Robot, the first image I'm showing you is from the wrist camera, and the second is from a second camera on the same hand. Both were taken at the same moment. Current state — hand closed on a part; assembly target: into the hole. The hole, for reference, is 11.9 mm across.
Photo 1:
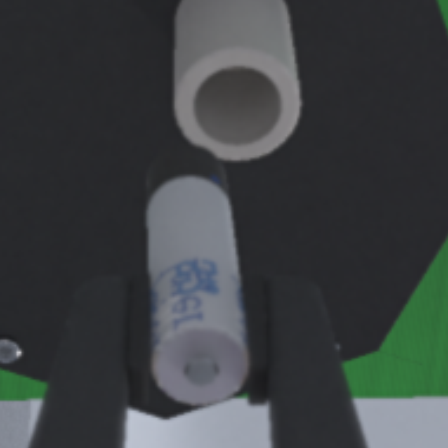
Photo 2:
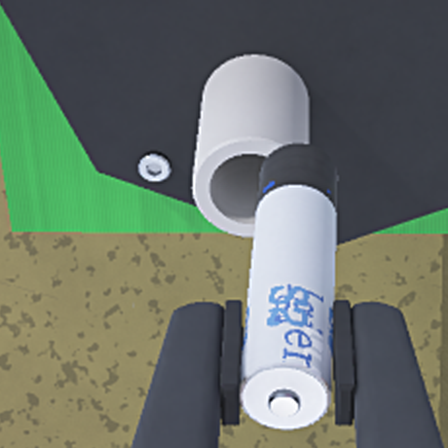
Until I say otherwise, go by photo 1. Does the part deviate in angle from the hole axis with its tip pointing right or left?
Left
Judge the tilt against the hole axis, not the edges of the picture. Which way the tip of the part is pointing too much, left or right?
It points too much to the left.
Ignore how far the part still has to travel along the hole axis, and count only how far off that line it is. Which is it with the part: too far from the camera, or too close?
Too far from the camera, 6.6 mm.
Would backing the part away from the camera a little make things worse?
Yes
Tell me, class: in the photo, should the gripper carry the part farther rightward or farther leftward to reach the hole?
It should carry it farther rightward.
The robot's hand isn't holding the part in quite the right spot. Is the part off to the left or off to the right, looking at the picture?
It's off to the left.
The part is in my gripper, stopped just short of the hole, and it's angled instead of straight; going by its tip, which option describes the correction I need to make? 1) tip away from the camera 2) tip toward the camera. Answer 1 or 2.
2
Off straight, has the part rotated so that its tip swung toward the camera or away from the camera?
Away from the camera
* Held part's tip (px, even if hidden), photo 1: (186, 178)
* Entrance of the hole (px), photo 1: (237, 106)
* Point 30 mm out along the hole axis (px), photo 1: (245, 227)
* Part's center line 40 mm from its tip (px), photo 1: (199, 345)
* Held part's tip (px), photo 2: (299, 174)
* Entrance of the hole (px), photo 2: (250, 189)
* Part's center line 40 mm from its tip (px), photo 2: (286, 374)
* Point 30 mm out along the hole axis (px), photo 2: (243, 315)
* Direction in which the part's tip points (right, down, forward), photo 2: [0.04, -0.67, 0.74]
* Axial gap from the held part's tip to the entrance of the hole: 7.0 mm
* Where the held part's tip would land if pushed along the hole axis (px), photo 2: (299, 148)
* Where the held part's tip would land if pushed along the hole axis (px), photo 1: (186, 151)
